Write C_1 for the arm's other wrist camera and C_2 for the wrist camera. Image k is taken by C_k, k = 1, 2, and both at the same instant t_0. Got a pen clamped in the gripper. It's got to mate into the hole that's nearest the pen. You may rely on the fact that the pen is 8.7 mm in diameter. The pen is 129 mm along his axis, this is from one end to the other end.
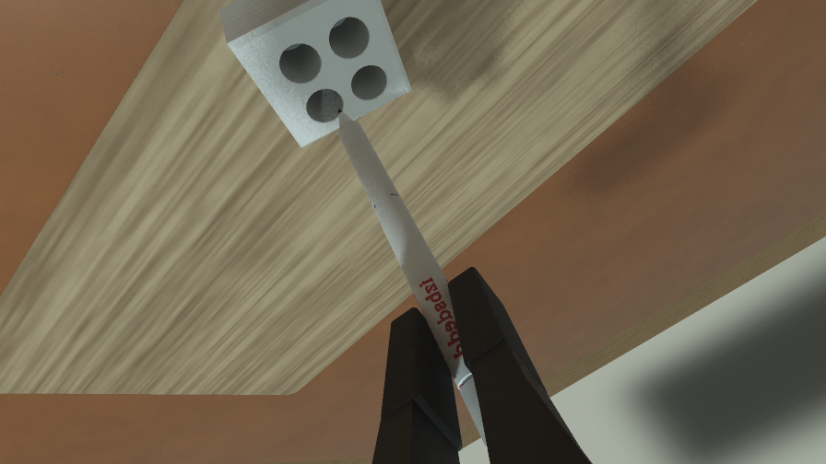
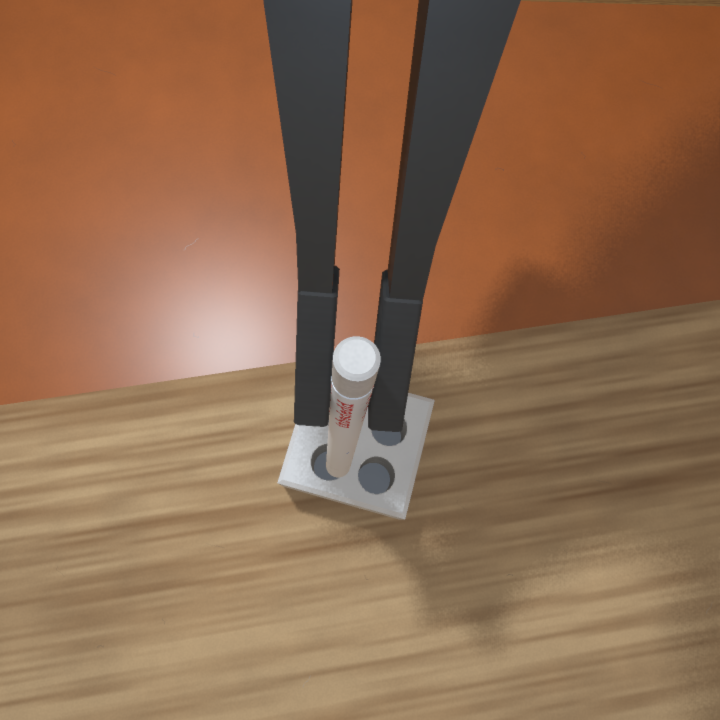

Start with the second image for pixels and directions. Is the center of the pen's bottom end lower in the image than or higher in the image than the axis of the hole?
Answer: Lower

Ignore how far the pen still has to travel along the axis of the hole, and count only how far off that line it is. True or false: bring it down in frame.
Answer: False

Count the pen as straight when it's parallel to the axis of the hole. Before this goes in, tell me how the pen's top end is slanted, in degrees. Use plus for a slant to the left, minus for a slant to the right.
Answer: -2°

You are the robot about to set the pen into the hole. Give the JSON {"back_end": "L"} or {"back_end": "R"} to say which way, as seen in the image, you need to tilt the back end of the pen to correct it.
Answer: {"back_end": "L"}

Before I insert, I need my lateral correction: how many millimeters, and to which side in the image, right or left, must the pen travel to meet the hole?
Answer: 3.0 mm, left

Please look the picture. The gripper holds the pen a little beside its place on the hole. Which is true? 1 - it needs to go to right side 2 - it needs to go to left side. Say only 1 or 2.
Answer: 2

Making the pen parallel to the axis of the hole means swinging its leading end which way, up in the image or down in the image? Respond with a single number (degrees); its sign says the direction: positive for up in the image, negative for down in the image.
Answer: 5

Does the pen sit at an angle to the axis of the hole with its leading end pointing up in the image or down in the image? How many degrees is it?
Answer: 5° down

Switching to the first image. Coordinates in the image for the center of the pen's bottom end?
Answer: x=339, y=110

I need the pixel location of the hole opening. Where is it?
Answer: x=325, y=106

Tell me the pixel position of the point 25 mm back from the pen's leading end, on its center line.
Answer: x=356, y=143

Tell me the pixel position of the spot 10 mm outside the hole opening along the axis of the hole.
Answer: x=331, y=121

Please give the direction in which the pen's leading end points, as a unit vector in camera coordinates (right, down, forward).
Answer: [-0.35, -0.66, 0.67]

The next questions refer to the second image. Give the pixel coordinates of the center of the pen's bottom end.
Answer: x=336, y=472

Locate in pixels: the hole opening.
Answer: x=329, y=461

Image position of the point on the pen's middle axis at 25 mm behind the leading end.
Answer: x=338, y=460

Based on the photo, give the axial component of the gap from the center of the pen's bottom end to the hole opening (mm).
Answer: 1.3

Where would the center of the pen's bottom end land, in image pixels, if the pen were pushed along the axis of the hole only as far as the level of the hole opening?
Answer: x=336, y=472

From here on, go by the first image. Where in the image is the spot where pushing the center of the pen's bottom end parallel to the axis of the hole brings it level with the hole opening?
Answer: x=338, y=108

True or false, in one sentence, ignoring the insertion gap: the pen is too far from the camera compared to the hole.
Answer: True, it is too far from the camera.

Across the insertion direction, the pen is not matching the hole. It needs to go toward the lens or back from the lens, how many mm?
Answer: Toward the lens, 3.0 mm.
